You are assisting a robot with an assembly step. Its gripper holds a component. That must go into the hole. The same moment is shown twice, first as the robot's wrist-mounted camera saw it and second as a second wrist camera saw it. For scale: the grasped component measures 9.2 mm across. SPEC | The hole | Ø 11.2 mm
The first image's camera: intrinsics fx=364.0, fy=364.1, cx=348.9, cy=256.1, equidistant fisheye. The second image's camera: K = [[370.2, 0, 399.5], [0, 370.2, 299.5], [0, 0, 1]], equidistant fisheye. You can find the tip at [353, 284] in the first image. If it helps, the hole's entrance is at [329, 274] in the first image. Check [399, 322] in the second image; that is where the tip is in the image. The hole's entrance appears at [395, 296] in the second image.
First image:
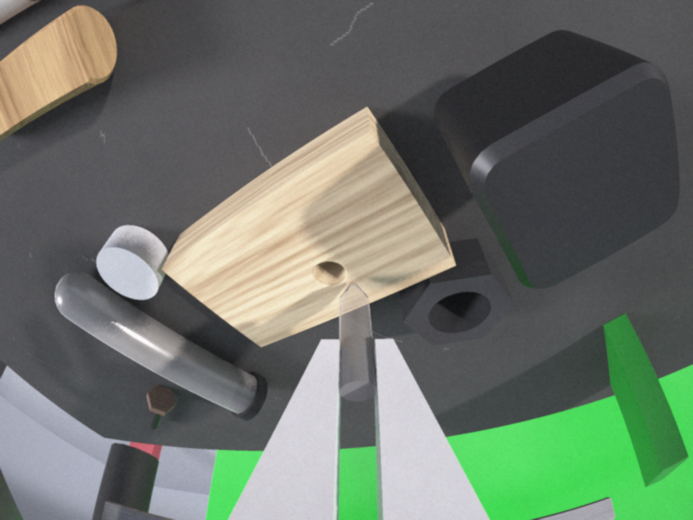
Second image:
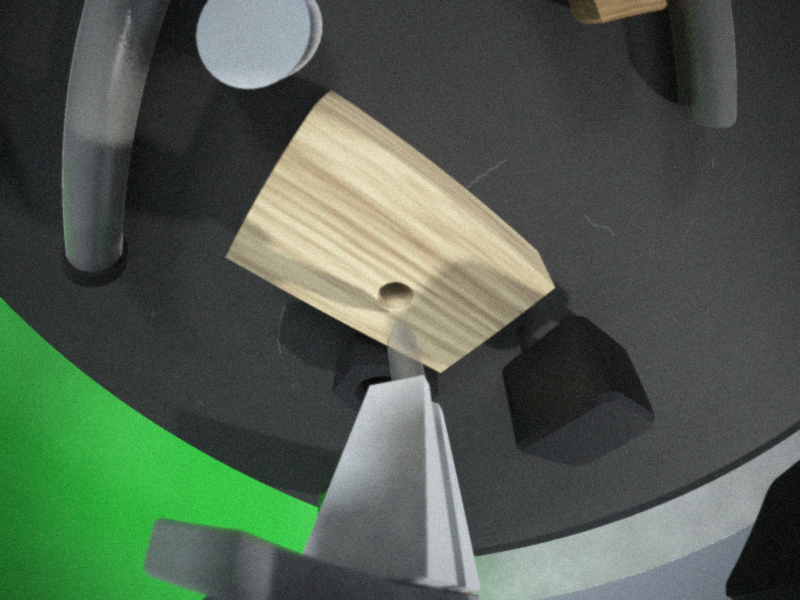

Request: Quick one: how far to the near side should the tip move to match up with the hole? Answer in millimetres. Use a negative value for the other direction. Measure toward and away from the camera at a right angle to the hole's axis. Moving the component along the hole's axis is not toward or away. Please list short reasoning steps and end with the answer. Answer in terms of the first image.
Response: The first image: tip at [353, 284], hole at [329, 274]
The second image: tip at [399, 322], hole at [395, 296]
Let g be the gap along the axis, d the offset away from the first image's camera, and s the offset to the right in the first image
s ≈ 7.9 mm
In the first image it looks 2.7 mm out along the axis: 0.7 g + 0.71 d - 0.03 s = 2.7
In the second image it looks 1.5 mm across the axis (right is positive): -0.95 d + 0.3 s = 1.5
Solving: g = 3.3 mm, d = 0.9 mm
So: 0.9
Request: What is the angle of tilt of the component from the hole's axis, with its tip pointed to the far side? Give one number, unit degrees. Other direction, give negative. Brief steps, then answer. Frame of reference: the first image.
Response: If it were straight, the component would be seen about 46° from end-on
It's seen about 39° from end-on
Its rear end leans 46 - 39 = 7° to the near side, so its tip points to the far side
So: 7
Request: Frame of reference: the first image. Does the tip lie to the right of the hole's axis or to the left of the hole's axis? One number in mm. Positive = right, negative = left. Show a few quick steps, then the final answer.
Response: Tip at [353, 284], hole at [329, 274]
Gap along the axis ≈ 3.2 mm
Pushed straight in, it lands at [353, 277]
Its miss has a component of 23.7 px right
Scale that way ≈ 3.01 px/mm
Offset = 23.7 / 3.01 = 7.9 mm
So: 7.9
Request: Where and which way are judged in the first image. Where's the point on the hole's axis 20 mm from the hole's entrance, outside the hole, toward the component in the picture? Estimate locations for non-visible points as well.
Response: [326, 322]
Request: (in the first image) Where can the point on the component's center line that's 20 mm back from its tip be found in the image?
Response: [355, 328]
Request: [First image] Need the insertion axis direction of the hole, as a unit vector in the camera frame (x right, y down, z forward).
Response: [0.01, -0.66, 0.75]
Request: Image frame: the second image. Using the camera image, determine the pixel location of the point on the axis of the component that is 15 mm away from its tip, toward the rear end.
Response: [405, 358]
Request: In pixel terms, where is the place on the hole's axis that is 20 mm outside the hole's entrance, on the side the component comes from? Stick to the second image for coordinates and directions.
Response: [394, 345]
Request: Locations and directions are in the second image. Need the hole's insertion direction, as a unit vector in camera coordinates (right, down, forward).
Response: [0.01, -0.66, 0.75]
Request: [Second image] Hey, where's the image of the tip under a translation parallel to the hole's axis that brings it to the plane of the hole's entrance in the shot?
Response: [399, 315]
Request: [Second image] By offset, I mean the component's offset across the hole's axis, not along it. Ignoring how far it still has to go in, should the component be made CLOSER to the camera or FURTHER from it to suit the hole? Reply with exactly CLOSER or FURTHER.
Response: CLOSER
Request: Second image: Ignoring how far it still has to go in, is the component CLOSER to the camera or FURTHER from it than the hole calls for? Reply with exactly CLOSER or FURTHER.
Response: FURTHER
